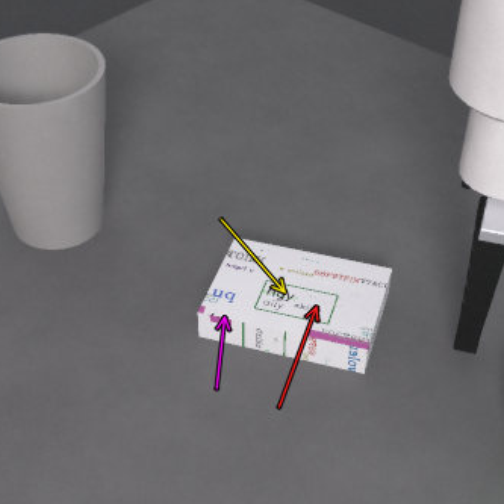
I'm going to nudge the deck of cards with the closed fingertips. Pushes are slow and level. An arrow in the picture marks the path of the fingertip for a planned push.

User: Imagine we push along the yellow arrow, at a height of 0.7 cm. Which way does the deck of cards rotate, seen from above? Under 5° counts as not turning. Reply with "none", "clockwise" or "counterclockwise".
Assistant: counterclockwise
